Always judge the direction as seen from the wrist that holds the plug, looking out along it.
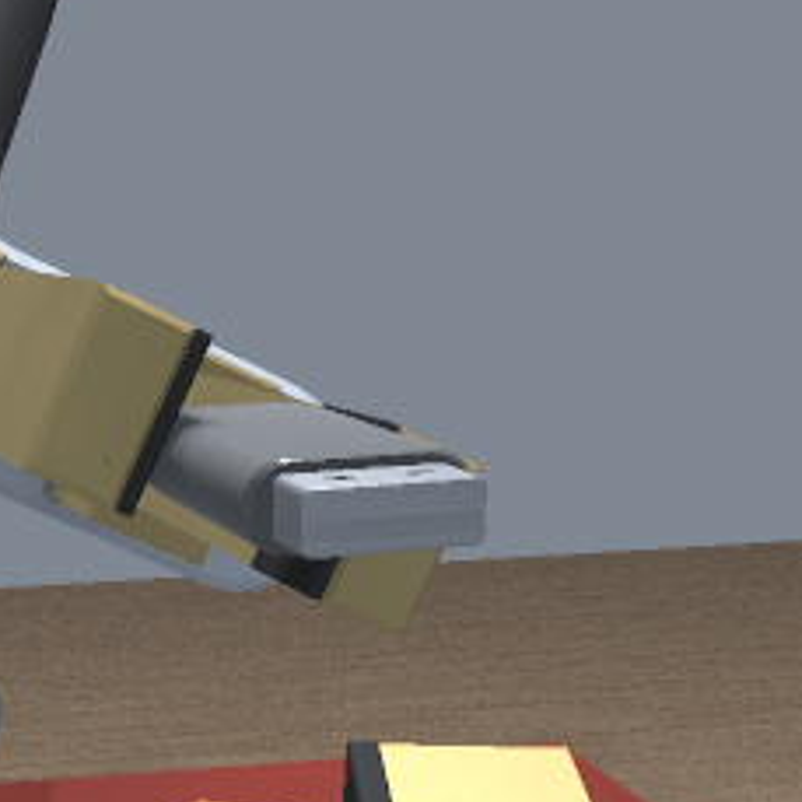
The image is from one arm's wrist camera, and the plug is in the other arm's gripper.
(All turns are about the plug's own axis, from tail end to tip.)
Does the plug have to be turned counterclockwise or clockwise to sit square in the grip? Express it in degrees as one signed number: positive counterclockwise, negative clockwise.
+27
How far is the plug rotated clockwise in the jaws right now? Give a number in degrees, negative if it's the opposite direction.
+27
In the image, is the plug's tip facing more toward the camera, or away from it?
Toward
